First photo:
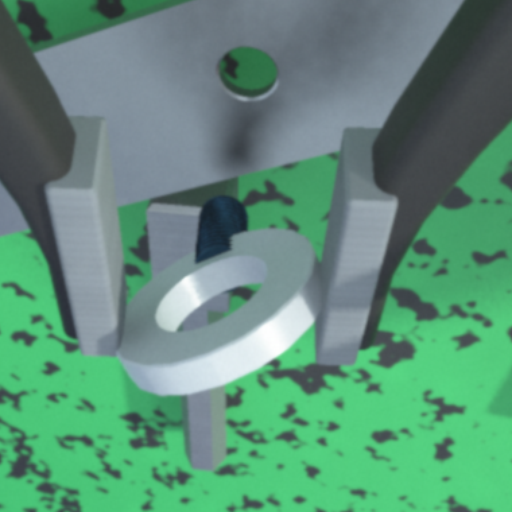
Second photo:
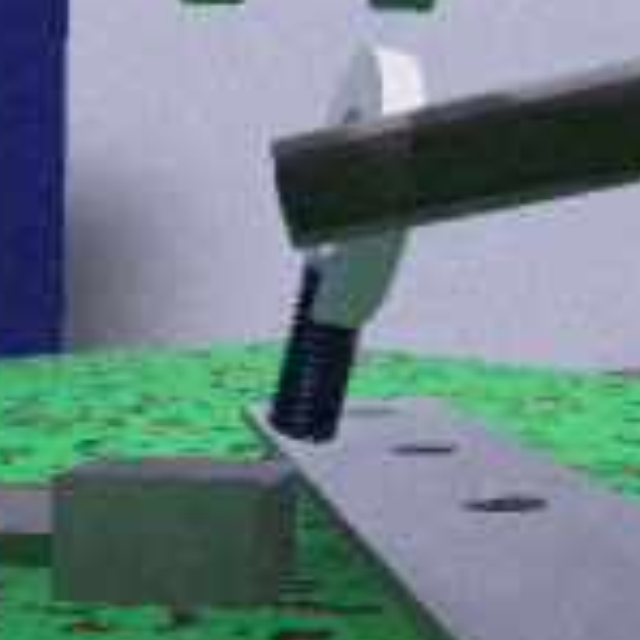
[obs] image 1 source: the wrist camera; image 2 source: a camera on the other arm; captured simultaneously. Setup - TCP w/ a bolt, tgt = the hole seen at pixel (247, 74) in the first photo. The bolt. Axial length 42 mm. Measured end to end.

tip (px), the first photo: (223, 216)
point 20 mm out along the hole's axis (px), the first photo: (228, 161)
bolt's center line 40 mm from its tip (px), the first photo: (215, 359)
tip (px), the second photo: (301, 429)
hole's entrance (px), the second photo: (503, 503)
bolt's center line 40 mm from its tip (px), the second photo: (387, 73)
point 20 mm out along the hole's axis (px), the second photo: (497, 304)
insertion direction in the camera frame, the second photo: [0.02, 0.98, -0.18]
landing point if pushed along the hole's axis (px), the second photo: (301, 492)
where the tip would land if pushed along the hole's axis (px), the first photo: (229, 189)
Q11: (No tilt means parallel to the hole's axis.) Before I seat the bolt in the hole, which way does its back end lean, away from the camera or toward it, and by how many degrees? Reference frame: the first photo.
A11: Toward the camera, by 18 degrees.
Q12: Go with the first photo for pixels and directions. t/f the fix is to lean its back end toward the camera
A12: false
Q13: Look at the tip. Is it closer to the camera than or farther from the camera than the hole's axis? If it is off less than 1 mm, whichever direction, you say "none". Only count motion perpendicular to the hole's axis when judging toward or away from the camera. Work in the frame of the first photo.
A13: farther
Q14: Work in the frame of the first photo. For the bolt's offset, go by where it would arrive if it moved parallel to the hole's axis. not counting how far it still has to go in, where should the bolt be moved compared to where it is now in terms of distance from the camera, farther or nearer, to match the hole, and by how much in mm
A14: nearer, 22.5 mm
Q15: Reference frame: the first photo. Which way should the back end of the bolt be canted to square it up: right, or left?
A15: It should be canted left.
